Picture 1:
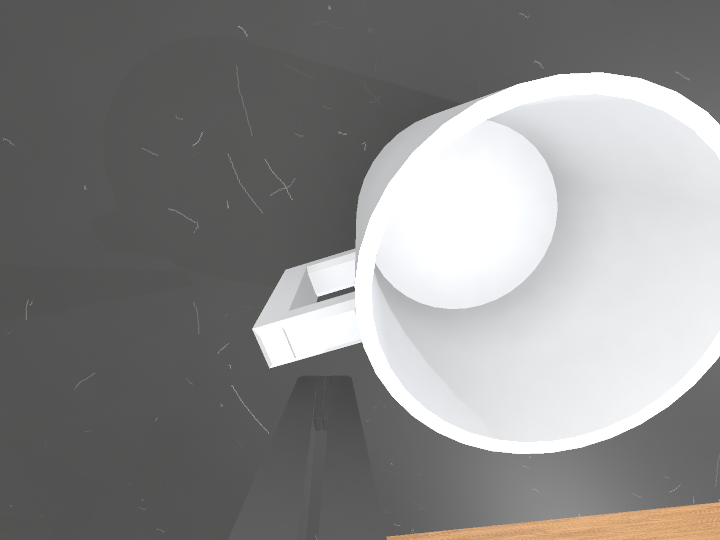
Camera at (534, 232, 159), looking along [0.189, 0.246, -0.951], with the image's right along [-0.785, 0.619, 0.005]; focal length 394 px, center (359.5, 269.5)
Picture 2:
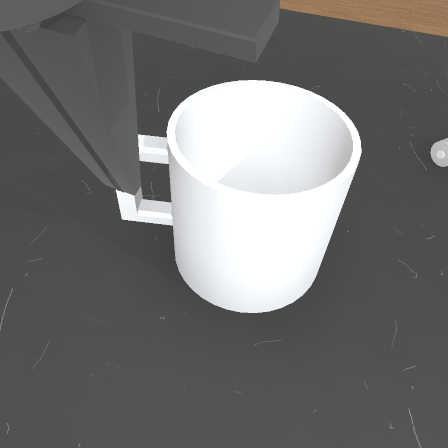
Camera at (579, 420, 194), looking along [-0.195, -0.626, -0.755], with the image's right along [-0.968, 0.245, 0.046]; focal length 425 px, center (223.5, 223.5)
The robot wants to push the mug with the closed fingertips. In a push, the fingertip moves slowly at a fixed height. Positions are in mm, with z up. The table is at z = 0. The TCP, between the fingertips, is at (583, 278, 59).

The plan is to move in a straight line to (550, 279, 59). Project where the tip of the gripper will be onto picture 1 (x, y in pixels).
(418, 319)

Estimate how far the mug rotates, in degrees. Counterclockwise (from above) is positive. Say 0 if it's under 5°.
0

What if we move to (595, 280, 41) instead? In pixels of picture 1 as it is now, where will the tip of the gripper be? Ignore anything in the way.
(304, 374)

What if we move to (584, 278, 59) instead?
(321, 383)
